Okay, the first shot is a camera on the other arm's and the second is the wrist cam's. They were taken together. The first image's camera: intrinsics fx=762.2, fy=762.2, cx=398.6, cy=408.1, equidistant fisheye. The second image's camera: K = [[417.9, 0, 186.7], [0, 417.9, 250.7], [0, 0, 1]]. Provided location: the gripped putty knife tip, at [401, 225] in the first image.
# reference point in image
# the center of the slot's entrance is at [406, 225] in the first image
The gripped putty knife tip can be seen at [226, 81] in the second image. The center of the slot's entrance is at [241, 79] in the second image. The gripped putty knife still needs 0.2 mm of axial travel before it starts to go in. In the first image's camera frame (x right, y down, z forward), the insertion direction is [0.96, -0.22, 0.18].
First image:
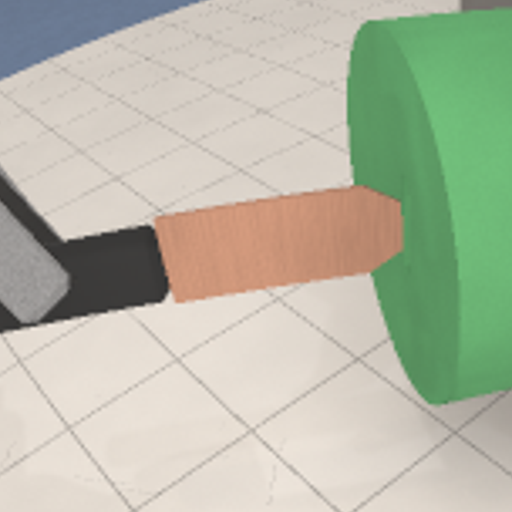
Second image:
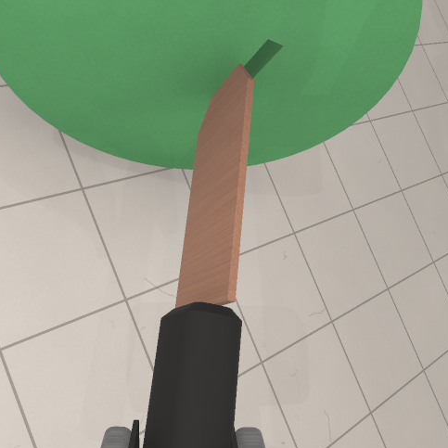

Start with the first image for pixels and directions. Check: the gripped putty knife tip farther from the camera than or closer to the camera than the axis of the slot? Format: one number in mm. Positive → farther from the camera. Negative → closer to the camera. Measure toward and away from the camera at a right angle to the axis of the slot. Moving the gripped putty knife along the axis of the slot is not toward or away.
+4

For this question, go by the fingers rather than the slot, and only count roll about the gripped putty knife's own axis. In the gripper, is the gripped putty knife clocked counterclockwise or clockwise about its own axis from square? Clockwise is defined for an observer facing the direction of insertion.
Clockwise

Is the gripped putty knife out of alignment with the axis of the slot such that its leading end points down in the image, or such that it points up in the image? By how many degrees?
Down, 3°

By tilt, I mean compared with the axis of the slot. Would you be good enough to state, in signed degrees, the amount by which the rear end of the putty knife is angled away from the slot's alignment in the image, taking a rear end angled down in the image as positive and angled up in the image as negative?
-3°

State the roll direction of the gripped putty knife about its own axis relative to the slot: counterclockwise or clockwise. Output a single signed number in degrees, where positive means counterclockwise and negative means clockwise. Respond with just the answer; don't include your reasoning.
+1

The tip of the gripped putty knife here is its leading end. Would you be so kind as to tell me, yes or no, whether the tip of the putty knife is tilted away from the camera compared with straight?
No

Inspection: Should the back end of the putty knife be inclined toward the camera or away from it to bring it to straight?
The back end should be inclined 4° toward the camera.

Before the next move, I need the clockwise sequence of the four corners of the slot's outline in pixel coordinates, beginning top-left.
[402, 172], [408, 181], [409, 275], [404, 265]

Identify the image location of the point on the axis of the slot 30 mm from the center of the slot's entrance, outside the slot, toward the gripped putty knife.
[270, 251]

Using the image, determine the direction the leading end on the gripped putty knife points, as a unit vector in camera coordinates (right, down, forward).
[0.98, -0.16, 0.12]

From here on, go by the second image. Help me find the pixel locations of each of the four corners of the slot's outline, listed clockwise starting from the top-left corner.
[268, 39], [283, 45], [221, 111], [208, 107]

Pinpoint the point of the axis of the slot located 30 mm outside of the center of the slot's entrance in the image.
[241, 200]

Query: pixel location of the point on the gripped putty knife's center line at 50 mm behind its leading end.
[202, 292]

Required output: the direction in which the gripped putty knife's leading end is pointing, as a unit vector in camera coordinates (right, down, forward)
[0.12, -0.94, 0.32]

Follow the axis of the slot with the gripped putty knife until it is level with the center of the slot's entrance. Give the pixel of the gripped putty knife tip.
[226, 80]

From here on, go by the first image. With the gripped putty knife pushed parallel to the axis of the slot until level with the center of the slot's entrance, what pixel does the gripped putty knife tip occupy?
[402, 225]

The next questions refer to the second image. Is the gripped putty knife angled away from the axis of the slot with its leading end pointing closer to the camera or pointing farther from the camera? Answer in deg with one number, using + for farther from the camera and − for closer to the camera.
+3

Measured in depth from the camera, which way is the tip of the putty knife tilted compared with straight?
Away from the camera

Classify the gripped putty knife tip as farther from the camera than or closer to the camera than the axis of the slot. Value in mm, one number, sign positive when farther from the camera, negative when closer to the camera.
0
